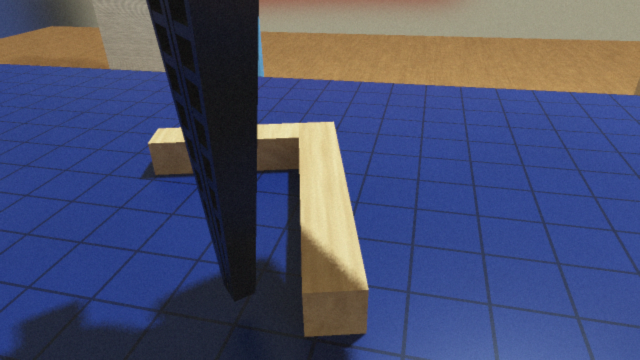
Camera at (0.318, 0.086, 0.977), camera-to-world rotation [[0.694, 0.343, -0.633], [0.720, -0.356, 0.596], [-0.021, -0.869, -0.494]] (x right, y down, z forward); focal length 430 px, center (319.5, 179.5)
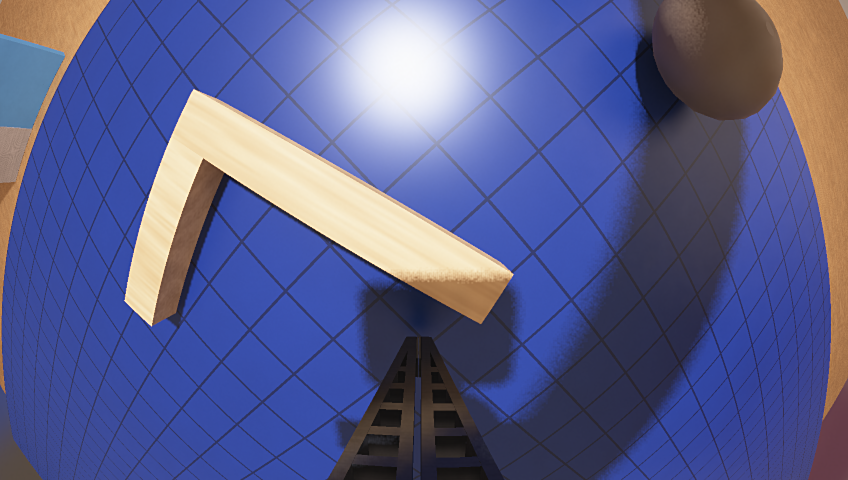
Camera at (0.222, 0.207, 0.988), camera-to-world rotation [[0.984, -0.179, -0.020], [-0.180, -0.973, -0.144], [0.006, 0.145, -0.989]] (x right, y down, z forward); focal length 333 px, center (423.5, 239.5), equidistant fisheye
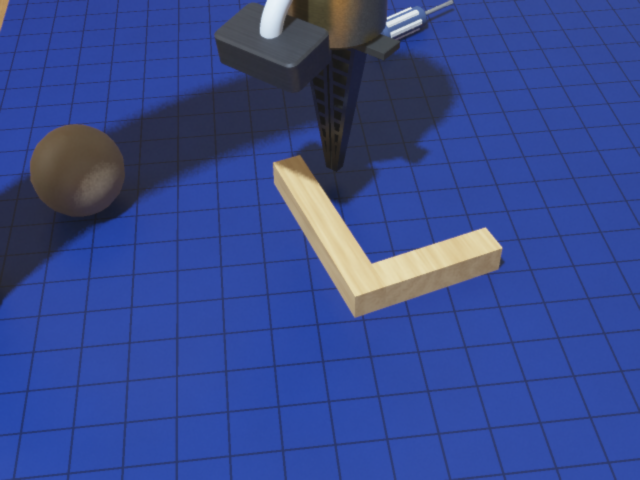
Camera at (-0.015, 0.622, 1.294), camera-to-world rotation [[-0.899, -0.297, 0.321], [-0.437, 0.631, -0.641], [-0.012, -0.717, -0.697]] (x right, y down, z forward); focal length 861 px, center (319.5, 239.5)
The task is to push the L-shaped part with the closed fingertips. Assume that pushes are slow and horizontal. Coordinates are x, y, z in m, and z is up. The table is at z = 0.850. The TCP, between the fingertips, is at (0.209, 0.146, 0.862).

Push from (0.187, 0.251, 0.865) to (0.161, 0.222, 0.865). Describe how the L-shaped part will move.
It slides along with almost no turn.
